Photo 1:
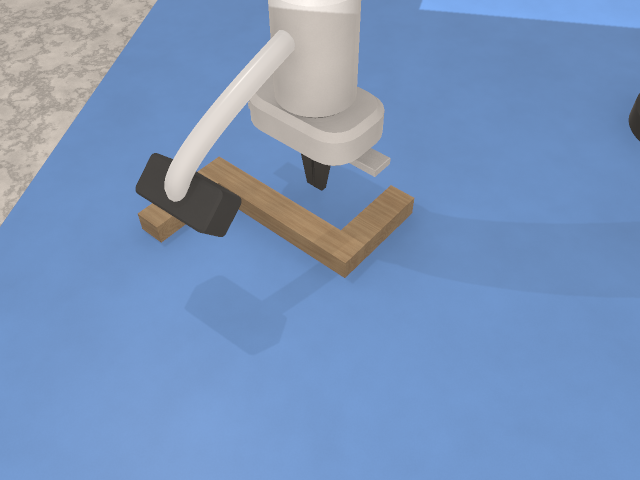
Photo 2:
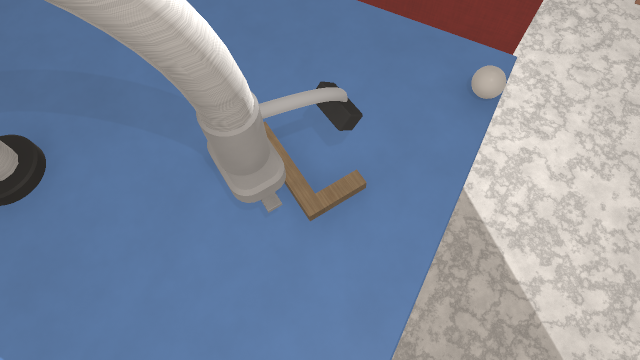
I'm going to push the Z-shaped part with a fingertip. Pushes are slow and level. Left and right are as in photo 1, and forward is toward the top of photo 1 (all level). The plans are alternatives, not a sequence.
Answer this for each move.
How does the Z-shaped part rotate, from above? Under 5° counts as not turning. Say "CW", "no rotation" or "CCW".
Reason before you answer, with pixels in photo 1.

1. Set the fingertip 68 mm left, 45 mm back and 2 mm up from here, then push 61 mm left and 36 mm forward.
Center of mass: (278, 213)
Path: (219, 228) to (141, 192)
Looking along the push, its line passes 33 mm left of the center of mass.
Pushing on the left turns it clockwise.
Answer: CW

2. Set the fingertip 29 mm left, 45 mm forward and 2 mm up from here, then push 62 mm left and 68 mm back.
Center of mass: (278, 213)
Path: (279, 144) to (189, 205)
Looking along the push, its line passes 53 mm right of the center of mass.
Pushing on the right turns it counterclockwise.
Answer: CCW

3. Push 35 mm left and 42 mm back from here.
Center of mass: (278, 213)
Path: (316, 185) to (266, 226)
Looking along the push, its line passes 1 mm left of the center of mass.
That leaves almost no lever to turn it.
Answer: no rotation

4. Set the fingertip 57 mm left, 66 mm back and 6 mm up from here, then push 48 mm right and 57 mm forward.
Center of mass: (278, 213)
Path: (231, 247) to (304, 188)
The line of the push goes through the center of mass.
That leaves almost no lever to turn it.
Answer: no rotation

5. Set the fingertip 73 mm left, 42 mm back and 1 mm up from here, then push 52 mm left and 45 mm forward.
Center of mass: (278, 213)
Path: (211, 226) to (149, 181)
Looking along the push, its line passes 39 mm left of the center of mass.
Pushing on the left turns it clockwise.
Answer: CW

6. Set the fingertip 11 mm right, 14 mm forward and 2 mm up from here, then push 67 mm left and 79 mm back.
Center of mass: (278, 213)
Path: (330, 171) to (233, 250)
The line of the push goes through the center of mass.
That leaves almost no lever to turn it.
Answer: no rotation
